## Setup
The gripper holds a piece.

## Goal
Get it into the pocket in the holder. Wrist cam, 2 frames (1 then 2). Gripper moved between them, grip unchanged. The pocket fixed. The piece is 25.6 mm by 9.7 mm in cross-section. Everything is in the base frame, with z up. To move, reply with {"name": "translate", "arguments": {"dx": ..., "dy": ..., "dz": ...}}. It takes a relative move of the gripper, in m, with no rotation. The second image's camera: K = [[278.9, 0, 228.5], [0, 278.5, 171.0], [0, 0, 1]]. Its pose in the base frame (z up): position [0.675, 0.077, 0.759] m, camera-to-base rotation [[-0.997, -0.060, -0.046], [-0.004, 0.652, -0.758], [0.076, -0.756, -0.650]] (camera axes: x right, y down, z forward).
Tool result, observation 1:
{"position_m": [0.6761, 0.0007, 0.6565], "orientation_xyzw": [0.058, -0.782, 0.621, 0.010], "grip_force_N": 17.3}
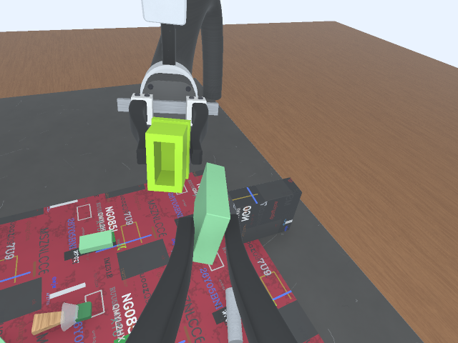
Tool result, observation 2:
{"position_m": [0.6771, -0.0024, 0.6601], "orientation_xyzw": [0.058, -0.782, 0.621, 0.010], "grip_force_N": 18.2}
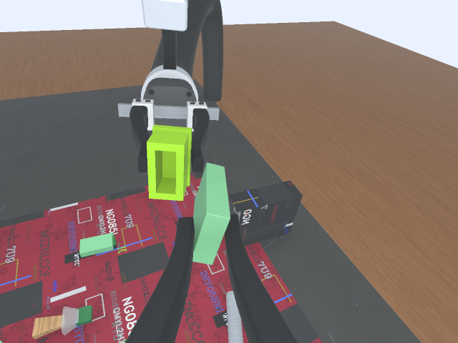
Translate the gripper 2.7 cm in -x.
{"name": "translate", "arguments": {"dx": -0.0270, "dy": 0.0000, "dz": 0.0000}}
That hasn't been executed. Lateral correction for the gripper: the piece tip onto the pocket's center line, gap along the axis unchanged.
{"name": "translate", "arguments": {"dx": 0.0251, "dy": -0.0002, "dz": 0.0007}}
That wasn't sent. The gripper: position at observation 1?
[0.6761, 0.0007, 0.6565]
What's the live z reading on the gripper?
0.6601 m
